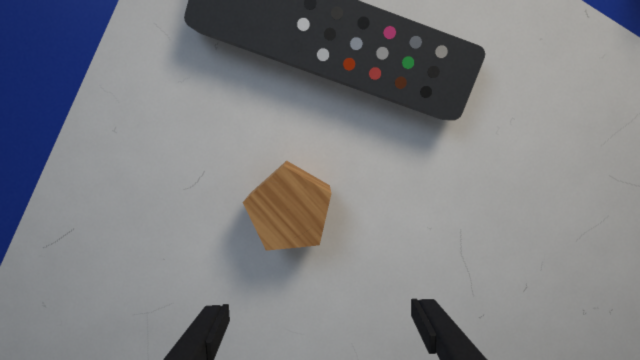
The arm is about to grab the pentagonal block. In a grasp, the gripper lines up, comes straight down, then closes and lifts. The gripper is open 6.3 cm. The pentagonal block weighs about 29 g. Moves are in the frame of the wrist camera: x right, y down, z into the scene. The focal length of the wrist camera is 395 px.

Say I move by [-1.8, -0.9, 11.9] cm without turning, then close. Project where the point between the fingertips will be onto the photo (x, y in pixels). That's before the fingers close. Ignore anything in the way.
[292, 234]

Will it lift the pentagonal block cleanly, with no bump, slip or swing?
Yes

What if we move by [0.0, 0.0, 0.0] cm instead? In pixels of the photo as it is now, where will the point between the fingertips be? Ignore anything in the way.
[320, 309]

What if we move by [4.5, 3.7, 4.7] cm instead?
[416, 355]
